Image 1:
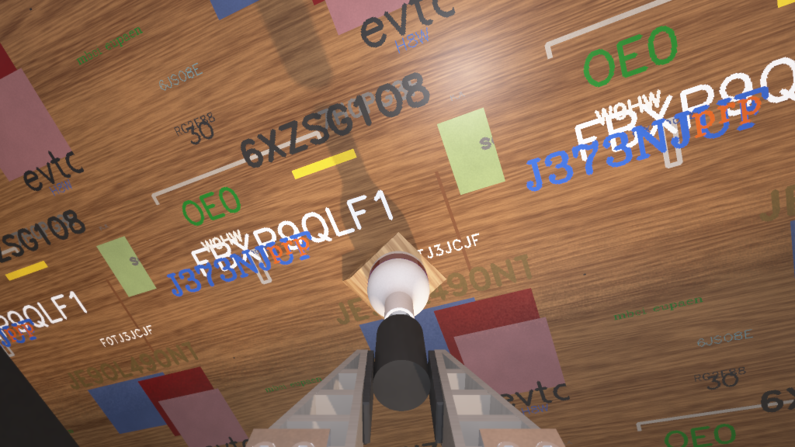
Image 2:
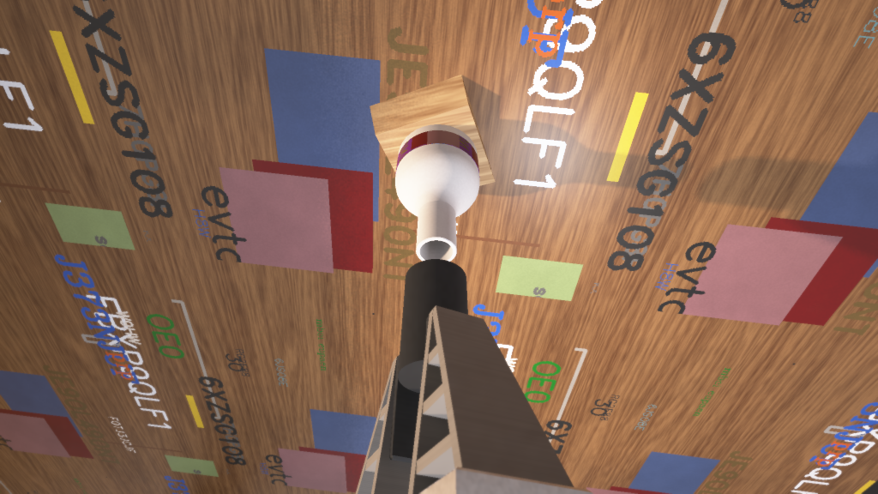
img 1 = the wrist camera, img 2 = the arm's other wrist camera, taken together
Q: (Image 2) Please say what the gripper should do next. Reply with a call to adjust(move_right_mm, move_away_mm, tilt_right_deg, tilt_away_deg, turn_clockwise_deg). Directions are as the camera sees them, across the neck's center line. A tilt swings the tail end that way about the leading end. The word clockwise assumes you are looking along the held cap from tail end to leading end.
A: adjust(0.0, 0.0, 0, 0, 0)
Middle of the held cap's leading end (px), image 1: [399, 335]
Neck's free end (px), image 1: [399, 322]
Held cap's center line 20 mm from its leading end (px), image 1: [400, 365]
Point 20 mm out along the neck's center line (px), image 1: [400, 348]
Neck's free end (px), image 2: [436, 252]
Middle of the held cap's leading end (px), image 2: [435, 278]
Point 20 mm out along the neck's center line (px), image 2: [435, 305]
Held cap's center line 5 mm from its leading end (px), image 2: [435, 292]
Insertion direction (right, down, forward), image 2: [0.01, -0.71, 0.70]
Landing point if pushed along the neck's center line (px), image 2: [436, 252]
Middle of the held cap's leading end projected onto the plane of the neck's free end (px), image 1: [399, 322]

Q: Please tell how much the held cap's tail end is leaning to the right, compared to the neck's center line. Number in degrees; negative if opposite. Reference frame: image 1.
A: 0

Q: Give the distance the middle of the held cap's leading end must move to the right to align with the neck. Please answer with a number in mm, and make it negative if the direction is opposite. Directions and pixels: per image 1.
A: 0
